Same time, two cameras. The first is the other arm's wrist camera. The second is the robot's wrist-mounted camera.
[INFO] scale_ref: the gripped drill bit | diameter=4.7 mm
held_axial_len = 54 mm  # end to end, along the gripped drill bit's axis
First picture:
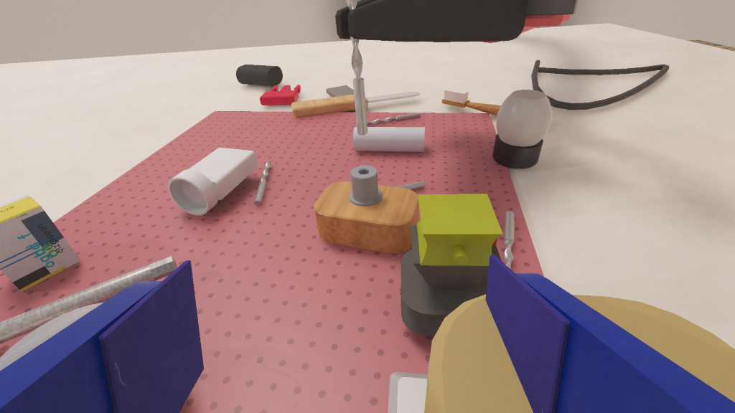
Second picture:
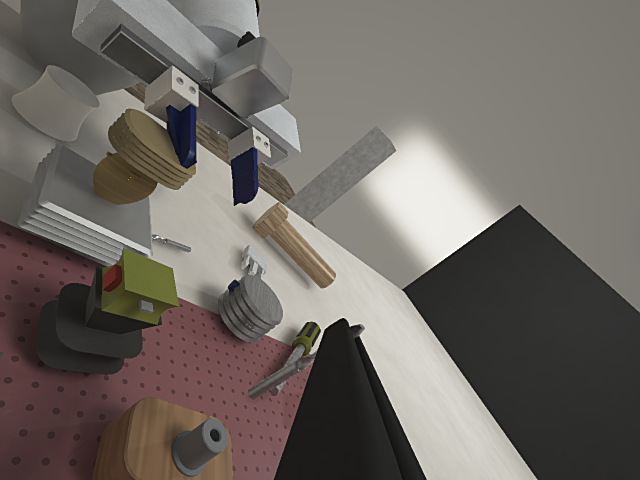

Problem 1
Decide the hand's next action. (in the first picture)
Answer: Tilt the gripped drill bit's rear end 3.9 degrees towards the camera, pivoting on its leading end. Shift the gripped drill bit 0.5 mm left and 4.6 mm away from the camera. Then slide it straight in.
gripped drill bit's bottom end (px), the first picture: [362, 133]
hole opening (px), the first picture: [364, 171]
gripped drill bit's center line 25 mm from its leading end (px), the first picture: [358, 76]
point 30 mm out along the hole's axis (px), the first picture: [360, 113]
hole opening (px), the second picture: [215, 434]
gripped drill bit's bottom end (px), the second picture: [251, 394]
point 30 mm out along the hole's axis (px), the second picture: [270, 395]
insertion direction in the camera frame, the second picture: [-0.76, 0.61, 0.20]
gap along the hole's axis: 22.3 mm
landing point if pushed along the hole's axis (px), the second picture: [211, 423]
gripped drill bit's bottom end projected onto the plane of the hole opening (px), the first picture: [365, 175]
